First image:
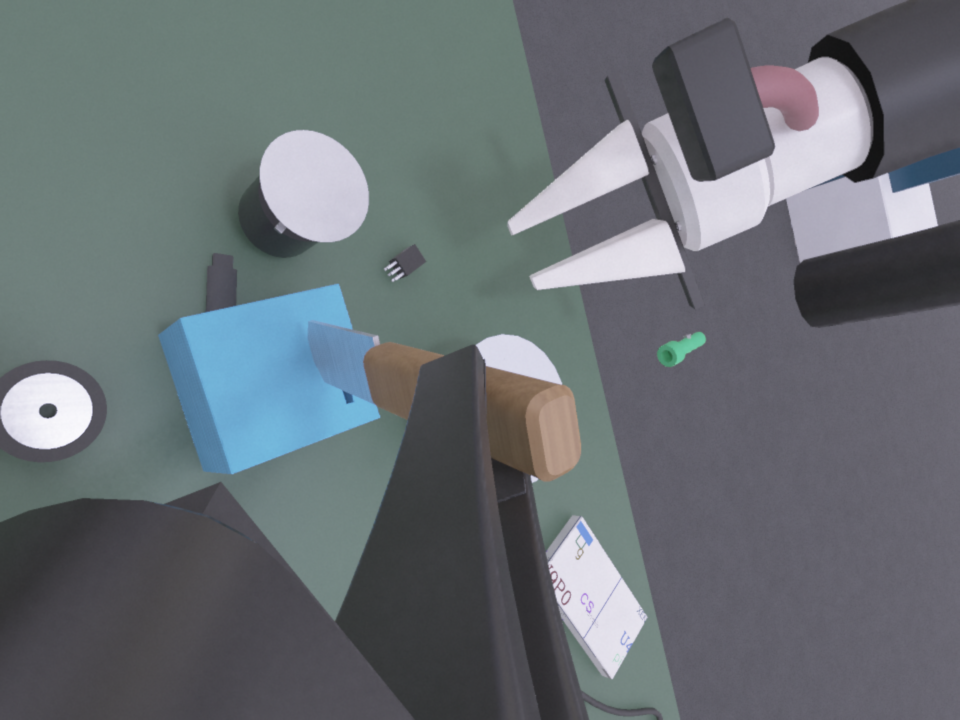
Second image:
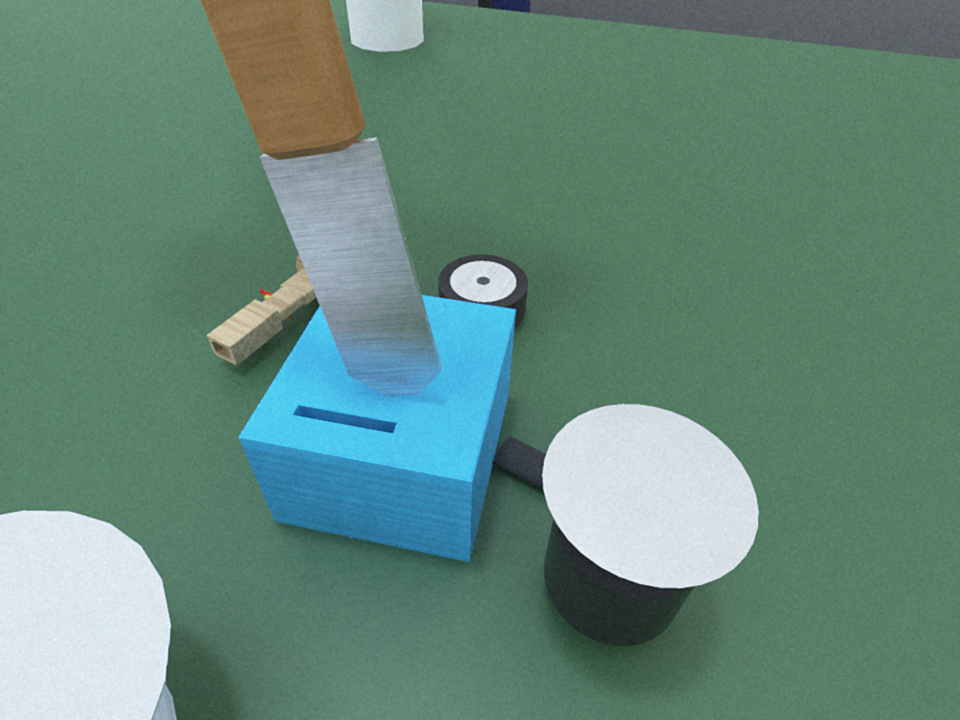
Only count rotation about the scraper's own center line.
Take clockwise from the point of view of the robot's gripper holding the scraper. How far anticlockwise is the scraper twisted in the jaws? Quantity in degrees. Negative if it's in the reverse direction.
-18

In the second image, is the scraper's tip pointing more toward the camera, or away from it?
Away
